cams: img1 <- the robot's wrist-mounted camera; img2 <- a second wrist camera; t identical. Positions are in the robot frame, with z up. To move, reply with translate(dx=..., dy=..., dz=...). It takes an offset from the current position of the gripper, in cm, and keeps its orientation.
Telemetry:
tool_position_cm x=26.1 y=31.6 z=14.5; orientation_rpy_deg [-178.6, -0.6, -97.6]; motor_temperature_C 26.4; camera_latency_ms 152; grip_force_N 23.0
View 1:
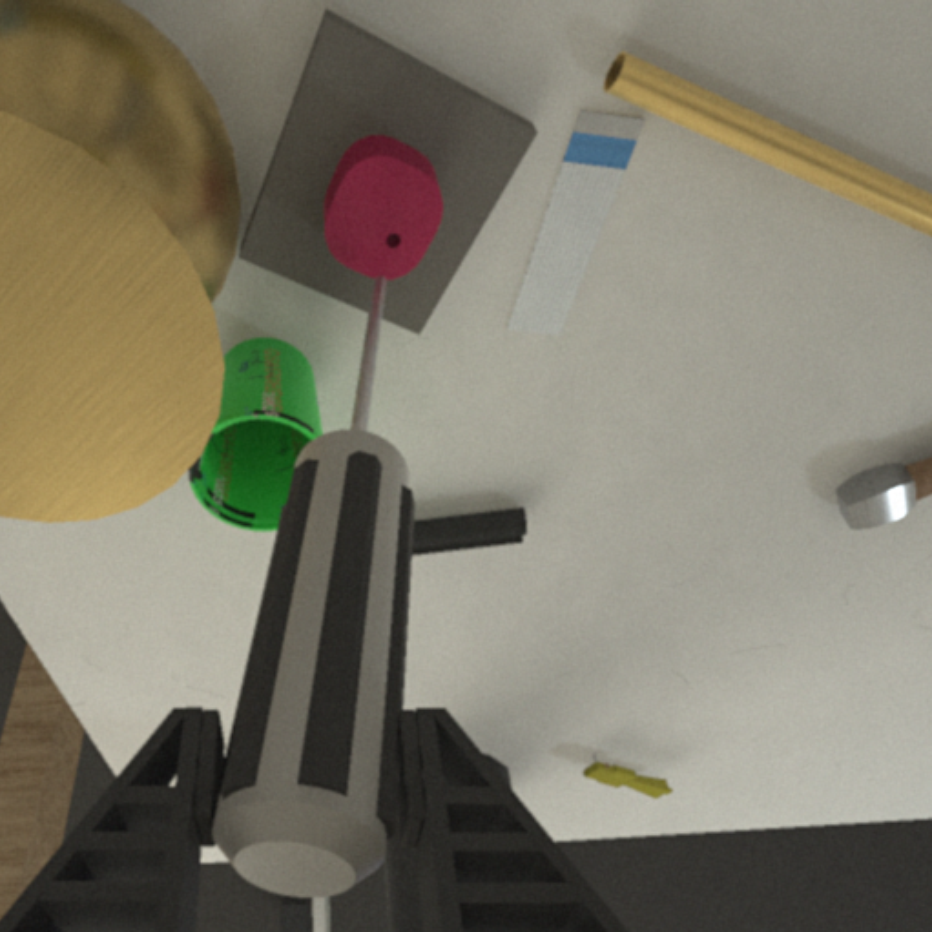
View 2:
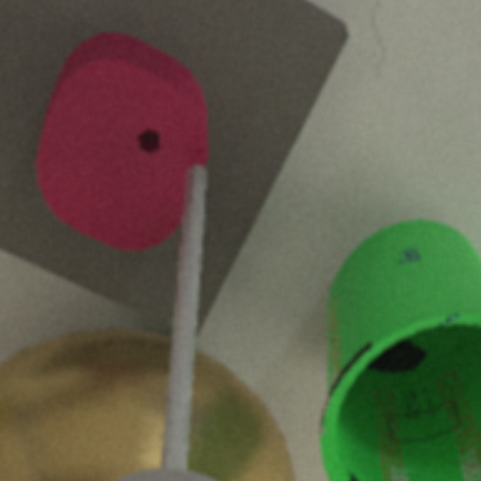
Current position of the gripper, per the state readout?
x=26.1 y=31.6 z=14.5
